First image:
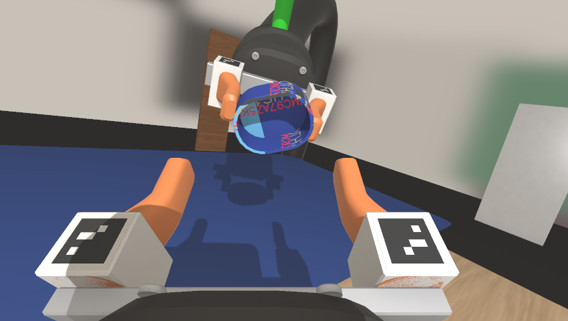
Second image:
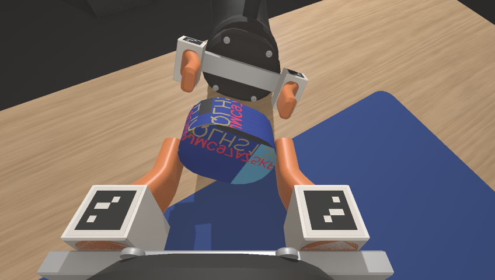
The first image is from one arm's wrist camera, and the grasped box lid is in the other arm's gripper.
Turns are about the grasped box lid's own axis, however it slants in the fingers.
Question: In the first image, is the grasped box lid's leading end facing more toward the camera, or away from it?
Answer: Toward

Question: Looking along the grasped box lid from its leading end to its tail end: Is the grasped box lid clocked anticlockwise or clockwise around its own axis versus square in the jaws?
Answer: Anticlockwise

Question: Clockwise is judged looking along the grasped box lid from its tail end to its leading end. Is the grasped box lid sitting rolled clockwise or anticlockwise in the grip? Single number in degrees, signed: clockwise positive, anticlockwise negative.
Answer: 27
